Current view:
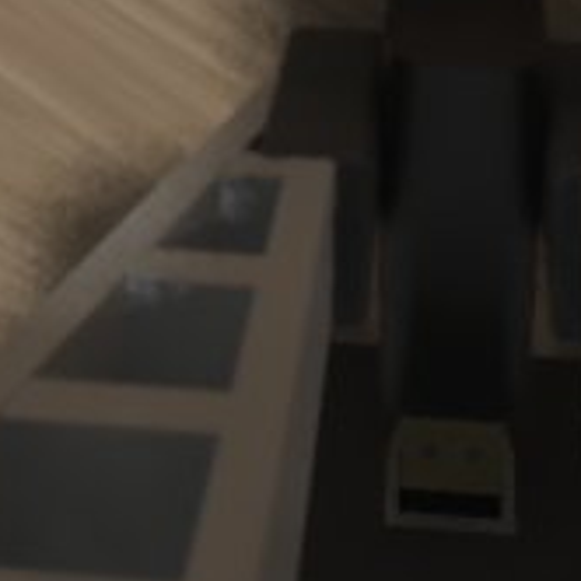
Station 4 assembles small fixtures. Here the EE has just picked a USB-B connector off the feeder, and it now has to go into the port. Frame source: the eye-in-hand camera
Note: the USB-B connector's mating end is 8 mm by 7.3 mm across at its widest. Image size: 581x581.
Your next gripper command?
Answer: It's lined up and straight, so guide it straight in.
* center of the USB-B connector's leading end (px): [451, 445]
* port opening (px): [450, 464]
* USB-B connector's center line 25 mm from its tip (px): [457, 258]

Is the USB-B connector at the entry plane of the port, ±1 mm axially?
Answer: no
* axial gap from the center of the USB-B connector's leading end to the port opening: 2.9 mm
